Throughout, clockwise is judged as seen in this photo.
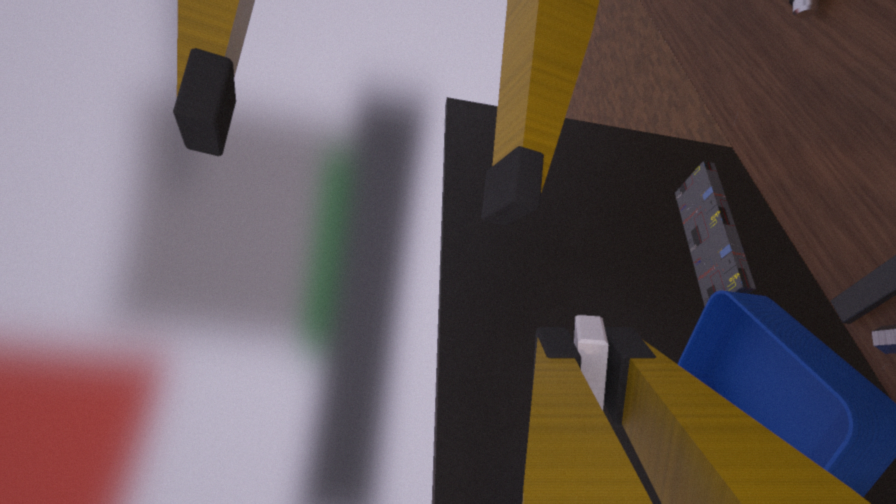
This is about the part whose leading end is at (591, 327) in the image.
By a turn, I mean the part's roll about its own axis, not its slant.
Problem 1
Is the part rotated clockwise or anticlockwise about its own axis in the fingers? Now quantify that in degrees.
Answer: 12 degrees clockwise
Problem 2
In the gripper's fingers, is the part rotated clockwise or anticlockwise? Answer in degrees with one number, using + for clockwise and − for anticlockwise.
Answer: +12
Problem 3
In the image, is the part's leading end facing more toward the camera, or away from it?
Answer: Toward
